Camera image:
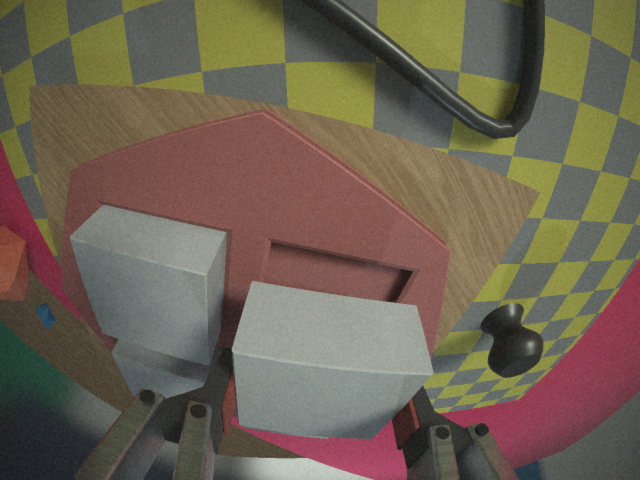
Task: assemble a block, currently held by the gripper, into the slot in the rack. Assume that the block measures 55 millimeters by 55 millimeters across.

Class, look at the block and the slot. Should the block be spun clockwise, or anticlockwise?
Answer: clockwise
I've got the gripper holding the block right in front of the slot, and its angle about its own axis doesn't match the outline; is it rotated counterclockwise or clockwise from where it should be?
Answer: It's rotated 4° counterclockwise from where it should be.
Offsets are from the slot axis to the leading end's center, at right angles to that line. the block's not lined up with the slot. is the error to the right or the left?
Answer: to the left
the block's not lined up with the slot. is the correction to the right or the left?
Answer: to the right
